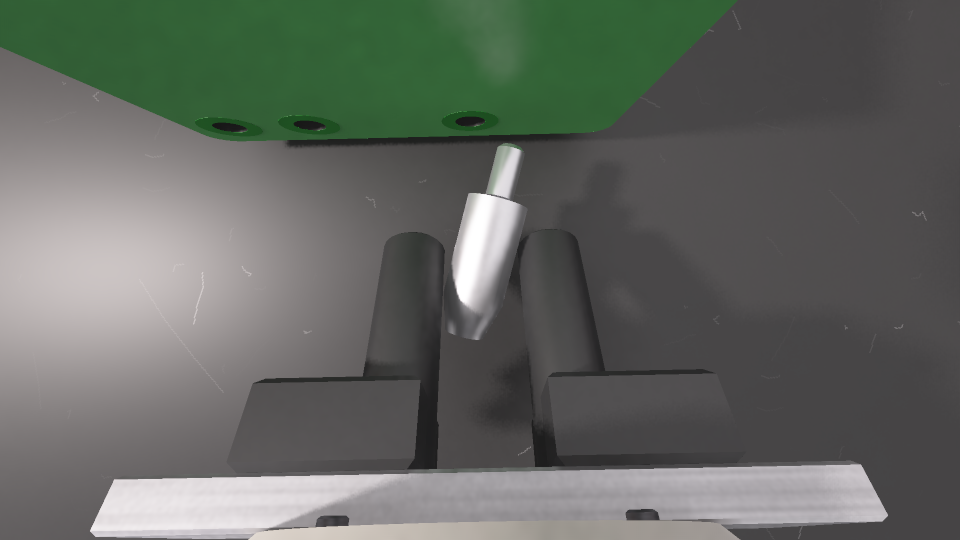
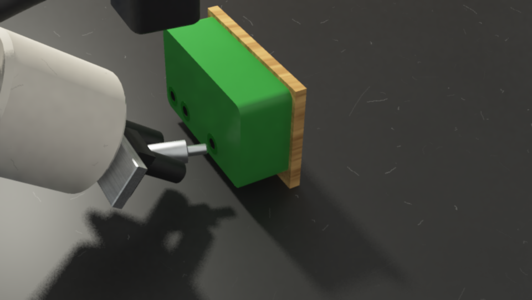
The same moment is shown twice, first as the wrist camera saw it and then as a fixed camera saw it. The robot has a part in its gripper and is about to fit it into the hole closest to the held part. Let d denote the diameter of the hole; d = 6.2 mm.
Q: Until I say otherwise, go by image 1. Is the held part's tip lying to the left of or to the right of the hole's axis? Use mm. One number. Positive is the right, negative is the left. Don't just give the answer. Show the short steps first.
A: Tip at (512, 146), hole at (470, 121)
Gap along the axis ≈ 6.8 mm
Pushed straight in, it lands at (511, 111)
Its miss has a component of 41.4 px to the right
Scale that way ≈ 4.99 px/mm
Offset = 41.4 / 4.99 = 8.3 mm
So: 8.3
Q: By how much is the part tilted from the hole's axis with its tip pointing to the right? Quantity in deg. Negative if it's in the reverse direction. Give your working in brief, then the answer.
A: Tip at (512, 146)
30 mm back along its center line: (473, 295)
If it were straight, that would be at (515, 300)
The difference has a component of 41.3 px to the left
At about 5.05 px/mm, that's 41.3 / 5.05 = 8.2 mm
Its back end leans asin(8.2 / 30) = 16° that way, so its tip points to the right
So: 16
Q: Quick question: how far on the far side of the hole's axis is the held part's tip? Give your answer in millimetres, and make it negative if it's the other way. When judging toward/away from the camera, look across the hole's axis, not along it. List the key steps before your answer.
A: Image 1: tip at (512, 146), hole at (470, 121)
Image 2: tip at (207, 148), hole at (212, 143)
Let g be the gap along the axis, d the offset away from image 1's camera, and s the offset to the right in image 1
s ≈ 8.3 mm
In image 1 it looks 4.8 mm out along the axis: 0.95 g + 0.32 d - 0.02 s = 4.8
In image 2 it looks 1.6 mm across the axis (down is positive): 0.77 d + 0.63 s = 1.6
Solving: g = 6.8 mm, d = -4.7 mm
So: -4.7
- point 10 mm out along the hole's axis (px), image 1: (471, 170)
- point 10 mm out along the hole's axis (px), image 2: (195, 149)
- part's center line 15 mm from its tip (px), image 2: (178, 152)
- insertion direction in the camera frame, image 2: [0.87, -0.29, 0.41]
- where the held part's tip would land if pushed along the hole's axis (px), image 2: (219, 144)
